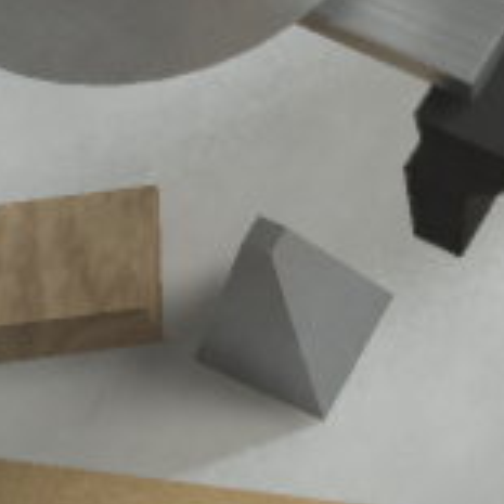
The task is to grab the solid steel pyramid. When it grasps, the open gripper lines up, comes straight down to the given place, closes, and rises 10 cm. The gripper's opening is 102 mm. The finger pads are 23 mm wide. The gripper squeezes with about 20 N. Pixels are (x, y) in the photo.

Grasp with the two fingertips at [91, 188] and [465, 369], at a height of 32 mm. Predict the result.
It's held firmly, and lifts cleanly.
